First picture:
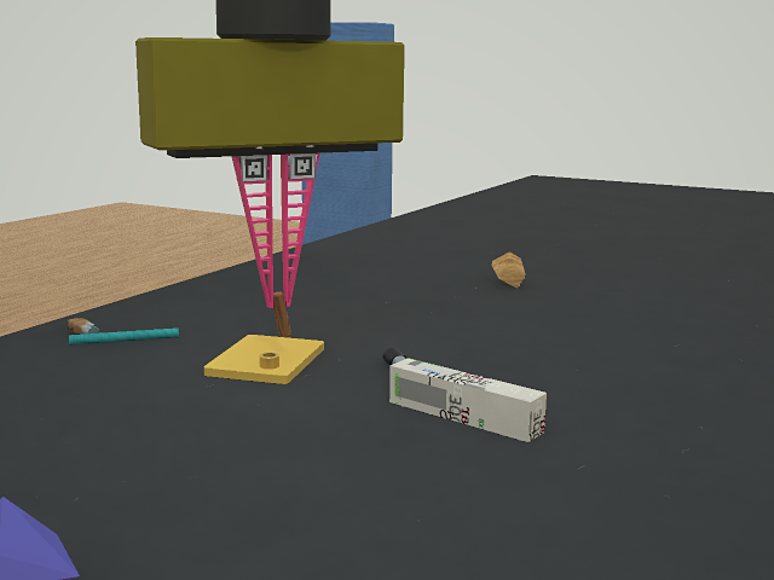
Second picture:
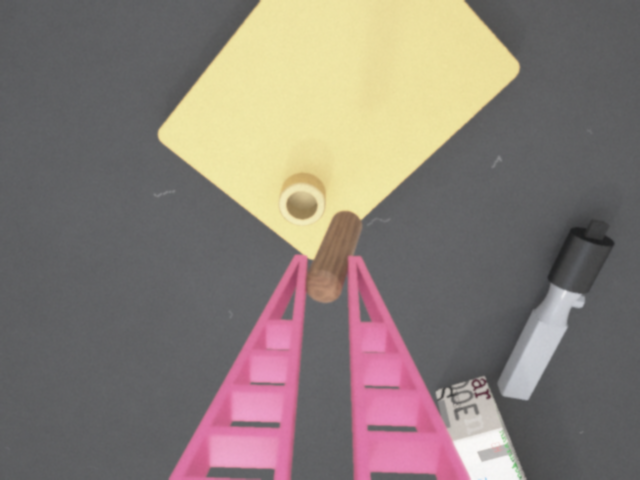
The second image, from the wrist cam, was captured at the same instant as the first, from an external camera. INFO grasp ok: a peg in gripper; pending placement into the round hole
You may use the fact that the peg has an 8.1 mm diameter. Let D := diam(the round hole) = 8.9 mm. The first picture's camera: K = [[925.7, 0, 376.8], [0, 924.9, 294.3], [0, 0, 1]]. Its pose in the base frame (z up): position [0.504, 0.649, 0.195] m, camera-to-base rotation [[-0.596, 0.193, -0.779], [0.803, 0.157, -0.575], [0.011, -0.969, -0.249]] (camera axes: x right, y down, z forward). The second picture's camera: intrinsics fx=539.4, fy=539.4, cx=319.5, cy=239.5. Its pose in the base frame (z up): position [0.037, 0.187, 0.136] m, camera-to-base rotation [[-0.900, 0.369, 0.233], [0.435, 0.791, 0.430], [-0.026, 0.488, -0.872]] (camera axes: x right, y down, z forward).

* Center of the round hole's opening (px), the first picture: [269, 354]
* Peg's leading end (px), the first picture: [285, 335]
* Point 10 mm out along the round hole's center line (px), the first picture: [268, 340]
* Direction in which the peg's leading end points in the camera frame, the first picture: [0.16, 0.93, 0.33]
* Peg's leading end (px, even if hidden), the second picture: [347, 223]
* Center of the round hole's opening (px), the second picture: [301, 205]
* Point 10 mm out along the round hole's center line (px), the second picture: [299, 222]
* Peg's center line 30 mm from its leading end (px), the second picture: [322, 287]
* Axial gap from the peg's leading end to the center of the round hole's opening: 12 mm
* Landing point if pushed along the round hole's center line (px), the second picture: [346, 203]
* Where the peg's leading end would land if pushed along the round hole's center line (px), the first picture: [285, 352]
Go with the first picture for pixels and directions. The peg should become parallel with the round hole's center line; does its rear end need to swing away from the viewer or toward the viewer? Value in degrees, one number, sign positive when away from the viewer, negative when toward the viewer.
4.1
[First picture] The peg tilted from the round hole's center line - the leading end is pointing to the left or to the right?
Right
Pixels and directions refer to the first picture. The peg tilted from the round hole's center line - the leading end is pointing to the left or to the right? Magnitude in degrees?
Right, 10.2°
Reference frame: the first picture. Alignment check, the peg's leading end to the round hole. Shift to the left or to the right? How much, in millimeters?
Left, 11 mm
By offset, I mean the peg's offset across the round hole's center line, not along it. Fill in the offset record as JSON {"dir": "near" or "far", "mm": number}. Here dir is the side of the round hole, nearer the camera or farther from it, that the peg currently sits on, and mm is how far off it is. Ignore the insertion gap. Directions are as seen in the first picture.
{"dir": "far", "mm": 5}
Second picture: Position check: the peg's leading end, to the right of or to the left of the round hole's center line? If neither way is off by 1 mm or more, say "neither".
Right
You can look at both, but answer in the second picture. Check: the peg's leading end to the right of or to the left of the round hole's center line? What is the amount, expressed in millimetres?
Right, 12 mm
